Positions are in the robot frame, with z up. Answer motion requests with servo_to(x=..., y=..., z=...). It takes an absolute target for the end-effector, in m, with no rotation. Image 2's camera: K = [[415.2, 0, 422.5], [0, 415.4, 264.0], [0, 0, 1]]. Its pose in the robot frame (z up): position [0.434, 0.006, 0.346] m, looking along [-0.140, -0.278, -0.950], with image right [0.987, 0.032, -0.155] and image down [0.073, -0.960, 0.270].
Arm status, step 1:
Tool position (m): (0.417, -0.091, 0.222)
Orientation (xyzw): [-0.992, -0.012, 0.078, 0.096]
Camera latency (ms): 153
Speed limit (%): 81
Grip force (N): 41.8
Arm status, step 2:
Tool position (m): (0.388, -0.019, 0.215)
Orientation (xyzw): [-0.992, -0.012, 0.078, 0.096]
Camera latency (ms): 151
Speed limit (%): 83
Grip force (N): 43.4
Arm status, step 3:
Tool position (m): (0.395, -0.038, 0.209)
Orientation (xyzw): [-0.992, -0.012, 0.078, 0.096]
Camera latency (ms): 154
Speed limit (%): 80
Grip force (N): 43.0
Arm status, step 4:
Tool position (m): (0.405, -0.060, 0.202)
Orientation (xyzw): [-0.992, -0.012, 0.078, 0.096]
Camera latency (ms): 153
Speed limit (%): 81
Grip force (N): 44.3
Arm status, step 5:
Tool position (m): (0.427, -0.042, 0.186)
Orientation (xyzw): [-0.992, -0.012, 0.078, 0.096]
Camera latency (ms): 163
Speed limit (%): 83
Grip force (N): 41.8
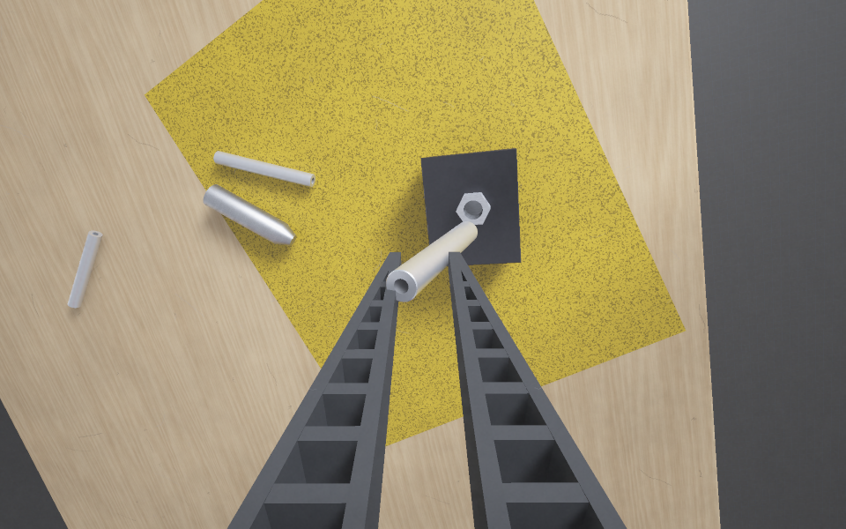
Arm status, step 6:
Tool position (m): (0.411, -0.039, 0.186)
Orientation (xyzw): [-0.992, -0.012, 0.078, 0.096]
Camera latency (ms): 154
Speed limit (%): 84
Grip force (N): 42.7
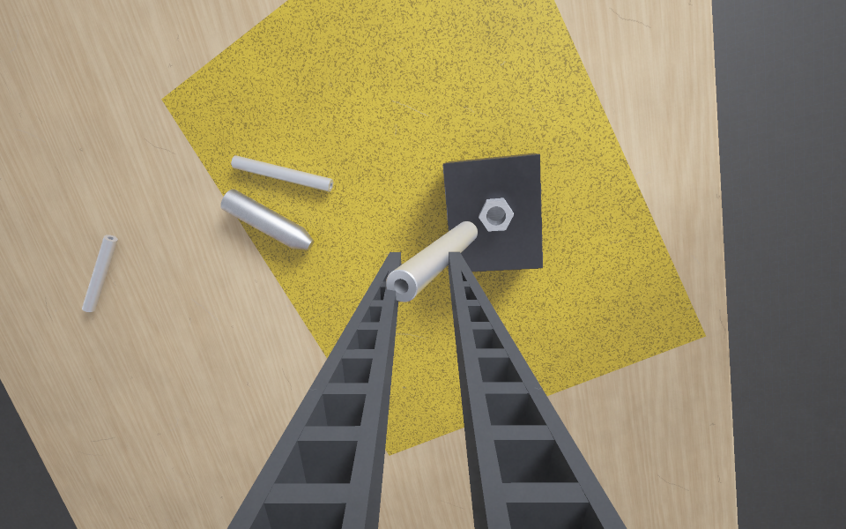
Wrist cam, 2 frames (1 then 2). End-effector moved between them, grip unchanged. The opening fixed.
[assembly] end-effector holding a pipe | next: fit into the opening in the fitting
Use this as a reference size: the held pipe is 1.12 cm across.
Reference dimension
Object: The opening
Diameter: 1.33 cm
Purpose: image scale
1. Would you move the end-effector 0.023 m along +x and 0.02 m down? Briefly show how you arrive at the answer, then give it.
Now at (0.411, -0.039, 0.186)
Move by (0.023, 0.000, -0.020)
x: 0.411 + 0.023 = 0.434
y: -0.039 + 0.000 = -0.039
z: 0.186 - 0.020 = 0.166
Final answer: servo_to(x=0.434, y=-0.039, z=0.166)

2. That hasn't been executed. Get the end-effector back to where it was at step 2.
servo_to(x=0.388, y=-0.019, z=0.215)
